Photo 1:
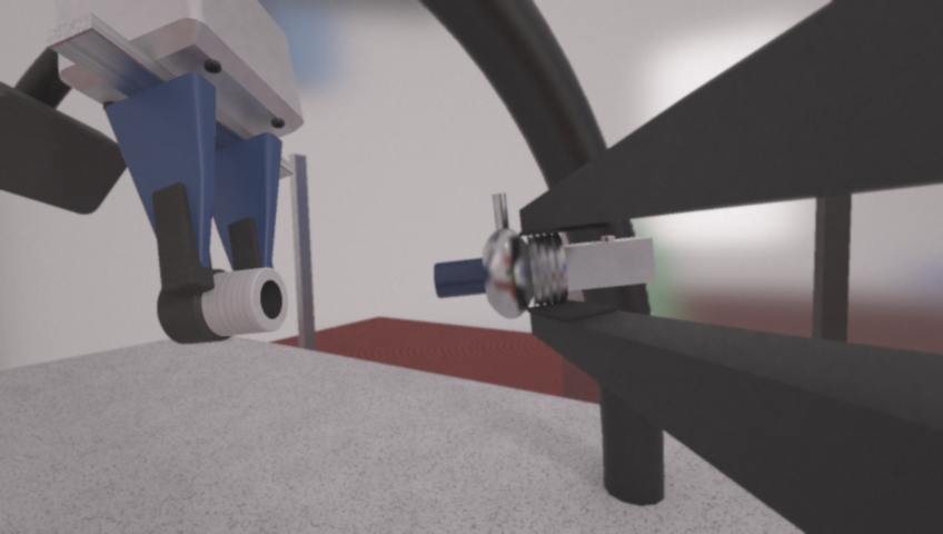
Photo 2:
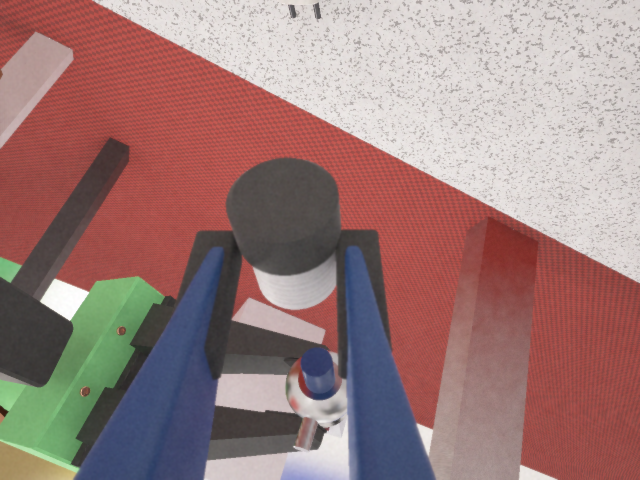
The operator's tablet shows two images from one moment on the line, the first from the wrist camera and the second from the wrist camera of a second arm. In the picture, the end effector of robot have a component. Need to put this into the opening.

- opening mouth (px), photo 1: (271, 299)
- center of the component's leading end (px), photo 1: (437, 280)
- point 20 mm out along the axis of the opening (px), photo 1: (332, 293)
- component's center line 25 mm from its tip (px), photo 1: (519, 271)
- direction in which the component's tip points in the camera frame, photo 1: [-0.99, 0.11, 0.09]
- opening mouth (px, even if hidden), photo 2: (298, 274)
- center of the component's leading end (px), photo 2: (316, 361)
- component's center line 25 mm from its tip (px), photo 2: (322, 388)
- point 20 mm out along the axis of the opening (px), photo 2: (306, 312)
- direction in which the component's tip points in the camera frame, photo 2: [-0.07, -0.60, -0.79]
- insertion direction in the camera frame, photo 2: [-0.07, -0.60, -0.80]
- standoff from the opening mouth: 53 mm
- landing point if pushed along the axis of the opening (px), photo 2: (298, 276)
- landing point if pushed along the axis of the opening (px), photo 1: (271, 297)

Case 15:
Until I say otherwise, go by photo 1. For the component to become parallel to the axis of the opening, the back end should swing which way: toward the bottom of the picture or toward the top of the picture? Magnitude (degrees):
0°

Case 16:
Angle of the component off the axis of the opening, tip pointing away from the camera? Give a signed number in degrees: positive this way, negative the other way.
0

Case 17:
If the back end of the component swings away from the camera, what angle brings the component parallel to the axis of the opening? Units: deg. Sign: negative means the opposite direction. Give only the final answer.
0

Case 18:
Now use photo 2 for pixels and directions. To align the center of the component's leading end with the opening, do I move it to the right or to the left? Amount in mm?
0 mm
